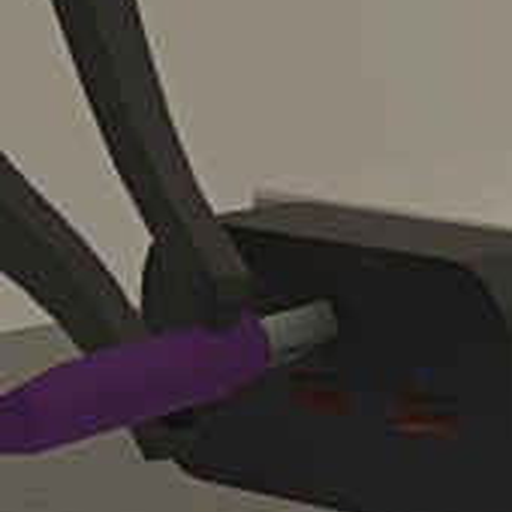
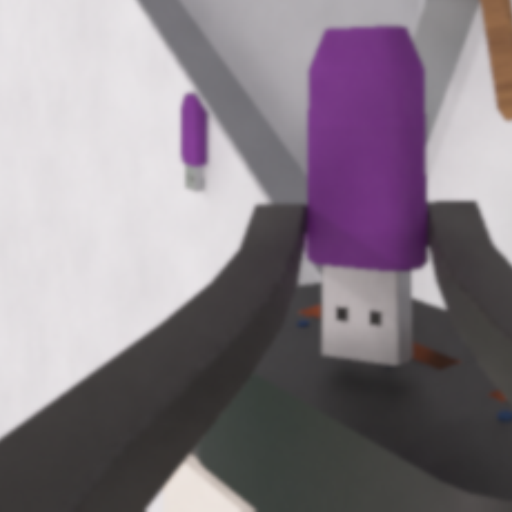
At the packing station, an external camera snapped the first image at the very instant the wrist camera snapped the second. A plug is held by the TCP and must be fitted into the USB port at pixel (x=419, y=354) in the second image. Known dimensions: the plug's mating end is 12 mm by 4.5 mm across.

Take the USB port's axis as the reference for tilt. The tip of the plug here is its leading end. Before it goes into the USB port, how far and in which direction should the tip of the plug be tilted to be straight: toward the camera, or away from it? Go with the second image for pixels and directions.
5° away from the camera

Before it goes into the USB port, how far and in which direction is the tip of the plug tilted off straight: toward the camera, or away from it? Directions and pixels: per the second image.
5° toward the camera

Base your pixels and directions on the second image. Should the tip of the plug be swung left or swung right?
It should be swung right.

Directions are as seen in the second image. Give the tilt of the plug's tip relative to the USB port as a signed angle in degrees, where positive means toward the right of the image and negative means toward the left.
-3°

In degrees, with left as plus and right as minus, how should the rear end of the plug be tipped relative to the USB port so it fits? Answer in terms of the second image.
+3°

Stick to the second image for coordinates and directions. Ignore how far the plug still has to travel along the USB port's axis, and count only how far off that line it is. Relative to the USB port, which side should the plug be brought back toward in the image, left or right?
Right

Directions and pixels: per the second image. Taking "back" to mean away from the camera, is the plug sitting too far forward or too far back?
too far forward

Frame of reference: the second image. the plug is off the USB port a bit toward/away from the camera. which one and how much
toward, 4.4 mm

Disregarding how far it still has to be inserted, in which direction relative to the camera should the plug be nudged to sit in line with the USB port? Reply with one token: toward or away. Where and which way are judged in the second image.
away
